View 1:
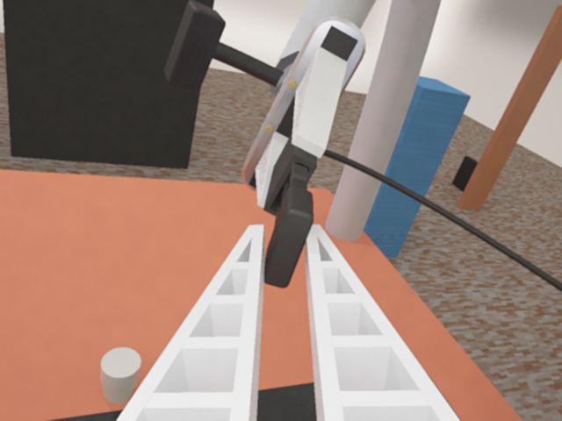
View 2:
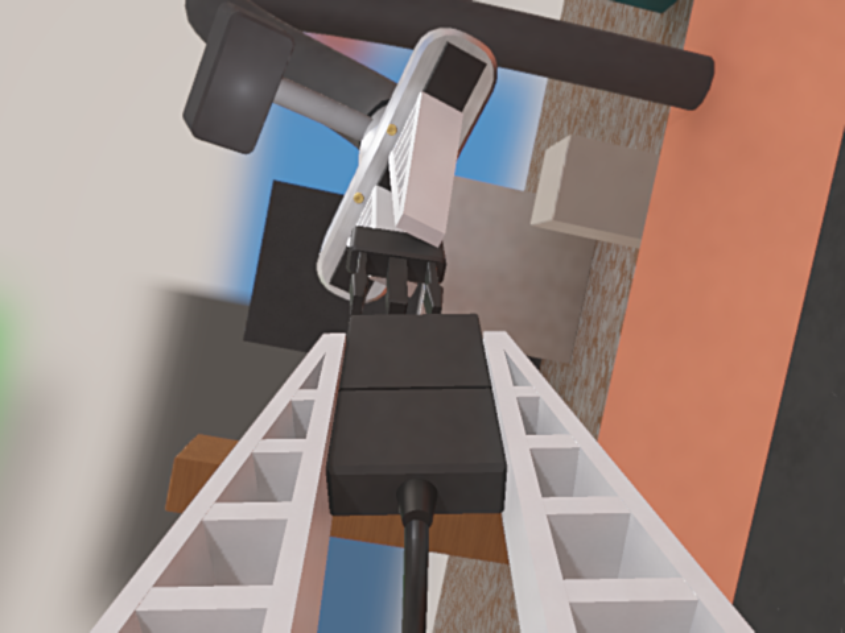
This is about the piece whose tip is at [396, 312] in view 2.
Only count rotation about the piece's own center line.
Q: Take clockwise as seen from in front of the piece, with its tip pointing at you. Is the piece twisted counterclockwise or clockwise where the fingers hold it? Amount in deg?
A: Counterclockwise, 18 degrees

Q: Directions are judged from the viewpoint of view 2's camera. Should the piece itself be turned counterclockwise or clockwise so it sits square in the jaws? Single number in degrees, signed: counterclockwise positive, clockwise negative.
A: -18

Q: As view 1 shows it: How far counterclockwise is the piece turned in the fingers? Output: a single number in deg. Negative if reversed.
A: -18

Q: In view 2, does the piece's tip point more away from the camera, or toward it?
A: Toward

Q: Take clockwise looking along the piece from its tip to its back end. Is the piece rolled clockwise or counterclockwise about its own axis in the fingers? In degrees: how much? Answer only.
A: Counterclockwise, 18 degrees
